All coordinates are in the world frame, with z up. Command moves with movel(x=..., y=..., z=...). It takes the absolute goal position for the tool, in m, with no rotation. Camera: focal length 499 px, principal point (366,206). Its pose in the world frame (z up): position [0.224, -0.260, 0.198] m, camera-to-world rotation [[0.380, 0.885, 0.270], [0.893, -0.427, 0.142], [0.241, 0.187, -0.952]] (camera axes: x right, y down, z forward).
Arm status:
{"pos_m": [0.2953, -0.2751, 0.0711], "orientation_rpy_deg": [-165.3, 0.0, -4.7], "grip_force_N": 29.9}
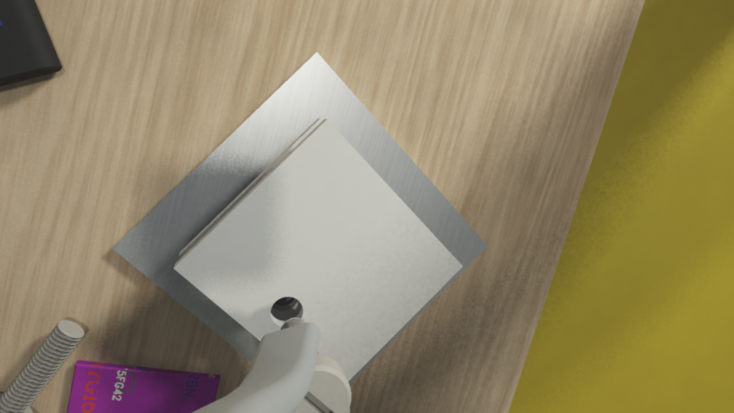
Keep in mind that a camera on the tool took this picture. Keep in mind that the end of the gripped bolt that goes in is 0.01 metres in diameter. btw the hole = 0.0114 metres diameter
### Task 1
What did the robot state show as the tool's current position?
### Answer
[0.2953, -0.2751, 0.0711]

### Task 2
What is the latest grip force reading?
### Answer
29.9 N
